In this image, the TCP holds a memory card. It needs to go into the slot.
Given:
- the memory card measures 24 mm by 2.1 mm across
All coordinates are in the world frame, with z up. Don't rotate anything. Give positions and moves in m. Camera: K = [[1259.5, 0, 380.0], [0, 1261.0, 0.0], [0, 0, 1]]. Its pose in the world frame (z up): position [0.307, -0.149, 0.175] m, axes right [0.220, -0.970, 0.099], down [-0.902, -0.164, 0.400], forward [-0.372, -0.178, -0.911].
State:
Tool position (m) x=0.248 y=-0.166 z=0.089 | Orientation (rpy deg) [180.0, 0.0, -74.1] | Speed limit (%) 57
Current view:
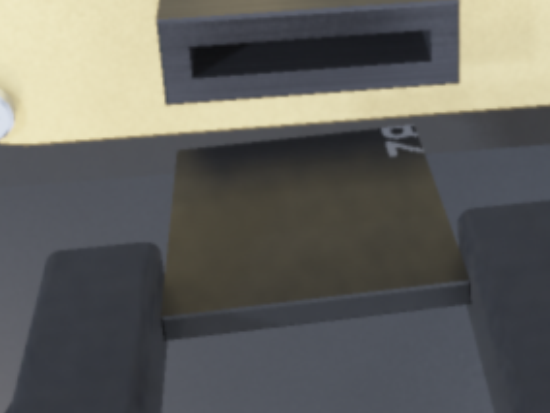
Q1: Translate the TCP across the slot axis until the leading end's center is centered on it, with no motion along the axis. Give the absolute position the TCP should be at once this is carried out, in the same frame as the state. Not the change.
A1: x=0.254 y=-0.167 z=0.089

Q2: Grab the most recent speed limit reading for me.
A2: 57%

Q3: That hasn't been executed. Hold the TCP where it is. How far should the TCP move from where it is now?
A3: x=0.000 y=0.000 z=0.000
